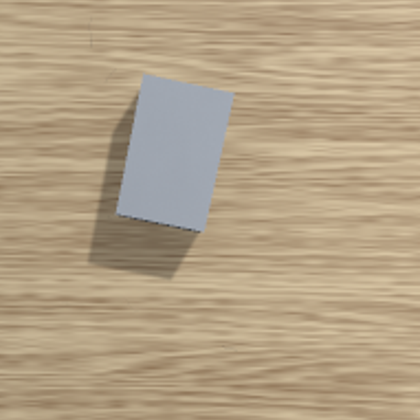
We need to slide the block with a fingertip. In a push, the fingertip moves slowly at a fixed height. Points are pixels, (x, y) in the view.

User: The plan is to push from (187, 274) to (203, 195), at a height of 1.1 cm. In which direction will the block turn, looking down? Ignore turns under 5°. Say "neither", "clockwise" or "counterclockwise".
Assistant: counterclockwise
